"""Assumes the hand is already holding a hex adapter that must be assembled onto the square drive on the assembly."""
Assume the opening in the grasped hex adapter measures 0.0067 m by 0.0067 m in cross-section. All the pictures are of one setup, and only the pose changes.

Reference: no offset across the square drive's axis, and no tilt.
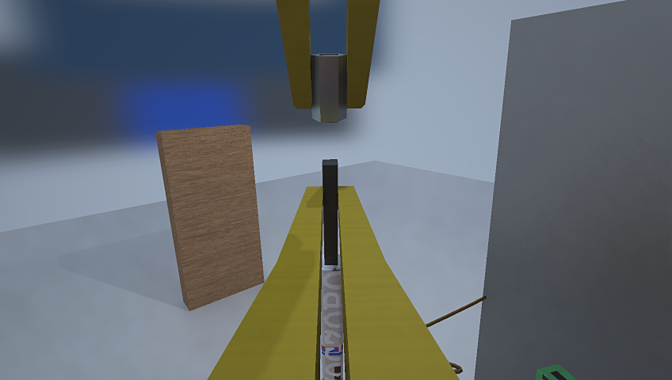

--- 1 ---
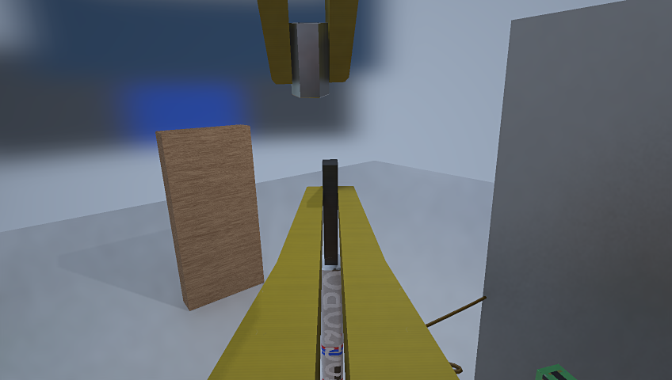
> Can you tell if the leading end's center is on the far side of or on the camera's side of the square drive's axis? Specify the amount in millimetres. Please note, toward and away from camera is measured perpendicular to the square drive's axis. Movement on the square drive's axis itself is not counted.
6 mm to the camera's side
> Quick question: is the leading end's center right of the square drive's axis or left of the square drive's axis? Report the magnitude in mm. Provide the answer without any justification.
7 mm left
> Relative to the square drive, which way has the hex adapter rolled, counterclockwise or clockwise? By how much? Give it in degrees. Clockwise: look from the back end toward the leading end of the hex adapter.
1° counterclockwise
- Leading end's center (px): (310, 94)
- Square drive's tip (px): (330, 162)
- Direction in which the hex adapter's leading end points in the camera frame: [0.00, 0.89, 0.46]
